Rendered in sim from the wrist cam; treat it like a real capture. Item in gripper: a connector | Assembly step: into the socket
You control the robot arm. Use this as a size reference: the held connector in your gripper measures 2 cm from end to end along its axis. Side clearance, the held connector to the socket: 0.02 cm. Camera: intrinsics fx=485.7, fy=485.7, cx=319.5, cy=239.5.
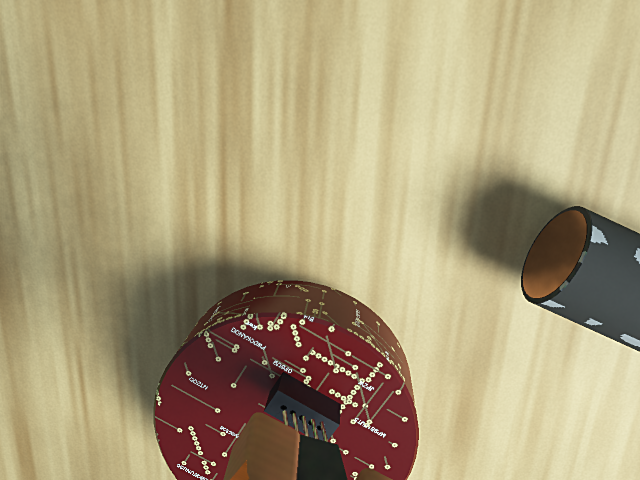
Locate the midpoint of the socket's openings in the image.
(301, 418)
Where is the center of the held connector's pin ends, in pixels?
(303, 417)
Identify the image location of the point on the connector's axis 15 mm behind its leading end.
(314, 472)
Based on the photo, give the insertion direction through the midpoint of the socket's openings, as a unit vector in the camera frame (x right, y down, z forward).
[0.09, -0.30, 0.95]
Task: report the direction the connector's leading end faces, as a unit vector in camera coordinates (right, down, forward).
[-0.18, -0.44, 0.88]
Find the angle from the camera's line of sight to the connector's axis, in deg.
47.2°
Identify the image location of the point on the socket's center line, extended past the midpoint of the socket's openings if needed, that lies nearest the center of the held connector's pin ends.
(299, 427)
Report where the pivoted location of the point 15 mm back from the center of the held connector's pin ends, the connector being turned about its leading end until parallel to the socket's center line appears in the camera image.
(294, 464)
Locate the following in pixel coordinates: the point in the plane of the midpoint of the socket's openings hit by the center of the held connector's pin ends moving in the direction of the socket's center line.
(304, 408)
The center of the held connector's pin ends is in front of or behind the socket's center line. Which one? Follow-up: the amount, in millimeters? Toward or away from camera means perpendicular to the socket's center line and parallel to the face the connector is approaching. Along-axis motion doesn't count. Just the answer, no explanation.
in front, 2.8 mm
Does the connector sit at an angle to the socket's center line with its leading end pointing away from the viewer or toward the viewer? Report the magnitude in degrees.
toward, 6.6°
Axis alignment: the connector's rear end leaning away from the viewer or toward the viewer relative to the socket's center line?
away
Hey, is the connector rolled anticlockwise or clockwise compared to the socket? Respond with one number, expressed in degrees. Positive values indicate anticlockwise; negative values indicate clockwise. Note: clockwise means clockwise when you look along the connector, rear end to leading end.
0.8
